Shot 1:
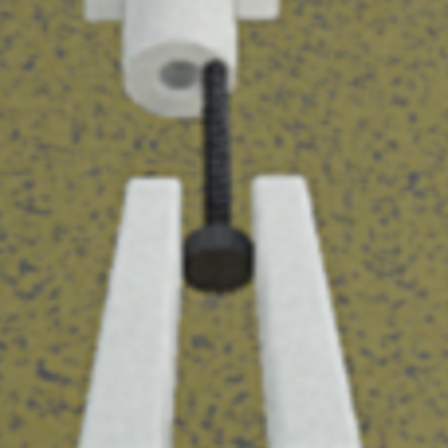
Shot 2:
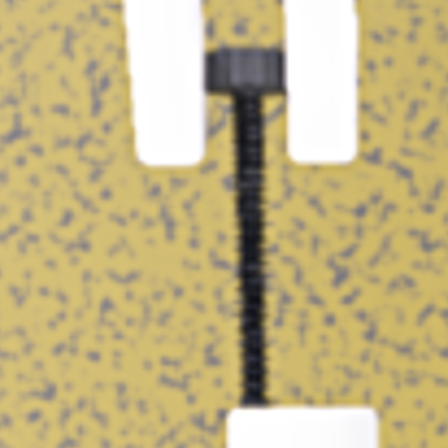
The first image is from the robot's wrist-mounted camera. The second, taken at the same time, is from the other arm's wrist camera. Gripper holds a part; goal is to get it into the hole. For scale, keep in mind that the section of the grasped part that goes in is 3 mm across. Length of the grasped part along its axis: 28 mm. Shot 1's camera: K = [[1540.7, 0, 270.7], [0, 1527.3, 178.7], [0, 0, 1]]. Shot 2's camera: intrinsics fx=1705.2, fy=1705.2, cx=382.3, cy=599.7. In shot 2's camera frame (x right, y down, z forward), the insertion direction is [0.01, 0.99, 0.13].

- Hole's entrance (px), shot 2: (302, 410)
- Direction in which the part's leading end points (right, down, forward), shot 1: [-0.03, -0.73, 0.68]
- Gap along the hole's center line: 0 mm

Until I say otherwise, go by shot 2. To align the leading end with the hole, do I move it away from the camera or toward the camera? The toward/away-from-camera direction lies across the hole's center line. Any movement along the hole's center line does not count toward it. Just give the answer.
Away
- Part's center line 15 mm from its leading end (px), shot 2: (250, 218)

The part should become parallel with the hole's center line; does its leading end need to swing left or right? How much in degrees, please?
0°

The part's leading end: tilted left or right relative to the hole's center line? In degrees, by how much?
0°
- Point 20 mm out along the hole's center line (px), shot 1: (177, 221)
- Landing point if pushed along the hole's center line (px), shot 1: (215, 65)
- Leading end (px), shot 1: (215, 68)
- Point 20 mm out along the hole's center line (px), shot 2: (297, 161)
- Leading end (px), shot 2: (254, 407)
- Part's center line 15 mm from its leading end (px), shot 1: (216, 172)

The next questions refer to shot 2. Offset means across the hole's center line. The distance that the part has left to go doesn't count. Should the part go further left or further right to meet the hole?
right

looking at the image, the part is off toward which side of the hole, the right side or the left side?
the left side
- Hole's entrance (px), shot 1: (179, 80)
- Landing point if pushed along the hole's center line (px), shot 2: (255, 411)
